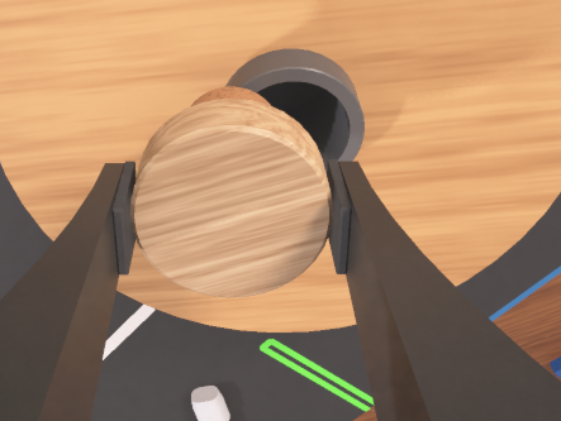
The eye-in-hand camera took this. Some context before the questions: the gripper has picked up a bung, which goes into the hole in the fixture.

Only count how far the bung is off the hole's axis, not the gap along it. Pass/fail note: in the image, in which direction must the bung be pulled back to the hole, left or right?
Right

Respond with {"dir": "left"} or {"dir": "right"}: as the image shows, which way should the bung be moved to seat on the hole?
{"dir": "right"}

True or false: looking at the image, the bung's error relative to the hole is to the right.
False

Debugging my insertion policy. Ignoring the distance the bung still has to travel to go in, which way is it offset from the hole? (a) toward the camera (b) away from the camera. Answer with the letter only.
a

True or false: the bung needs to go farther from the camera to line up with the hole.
True

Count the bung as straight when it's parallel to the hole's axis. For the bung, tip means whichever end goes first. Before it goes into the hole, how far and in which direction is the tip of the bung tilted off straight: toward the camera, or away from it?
5.2° away from the camera
